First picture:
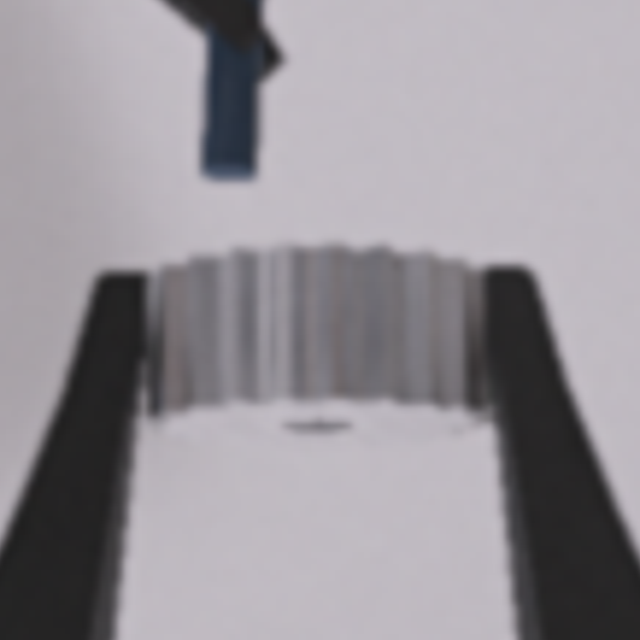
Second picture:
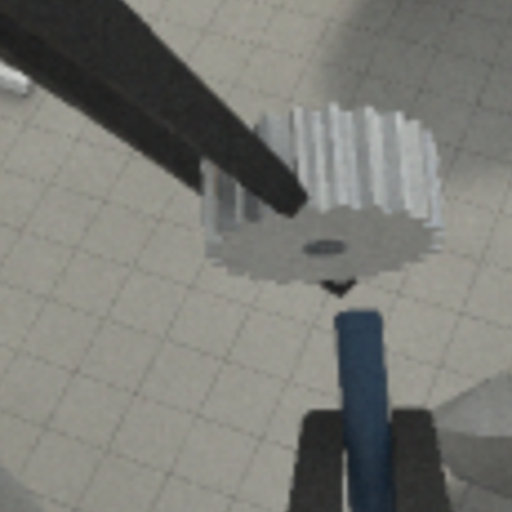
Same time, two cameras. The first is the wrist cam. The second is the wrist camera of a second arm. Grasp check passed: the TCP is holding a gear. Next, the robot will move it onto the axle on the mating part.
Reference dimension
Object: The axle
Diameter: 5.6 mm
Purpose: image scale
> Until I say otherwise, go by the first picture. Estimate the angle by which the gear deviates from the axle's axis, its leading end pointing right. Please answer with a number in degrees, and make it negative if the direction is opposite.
-2

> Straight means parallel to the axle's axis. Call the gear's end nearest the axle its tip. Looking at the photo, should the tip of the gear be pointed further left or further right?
It should be pointed further right.

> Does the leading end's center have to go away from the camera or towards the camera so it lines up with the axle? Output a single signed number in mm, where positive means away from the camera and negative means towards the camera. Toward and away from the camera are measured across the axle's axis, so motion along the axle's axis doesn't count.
4.9

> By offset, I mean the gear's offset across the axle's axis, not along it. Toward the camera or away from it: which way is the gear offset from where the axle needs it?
Toward
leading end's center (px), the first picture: x=316, y=283
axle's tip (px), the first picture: x=228, y=174
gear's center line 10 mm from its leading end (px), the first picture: x=317, y=394
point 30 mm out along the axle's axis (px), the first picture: x=213, y=495
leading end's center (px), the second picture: x=325, y=248
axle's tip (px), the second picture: x=357, y=314
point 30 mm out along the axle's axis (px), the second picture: x=337, y=80
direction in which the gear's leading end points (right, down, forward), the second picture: [0.05, 0.94, -0.34]
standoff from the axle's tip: 11.2 mm
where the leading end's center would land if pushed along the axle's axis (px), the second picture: x=332, y=334
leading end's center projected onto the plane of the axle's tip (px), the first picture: x=320, y=163

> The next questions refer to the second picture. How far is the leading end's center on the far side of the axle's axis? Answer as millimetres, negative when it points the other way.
9.2
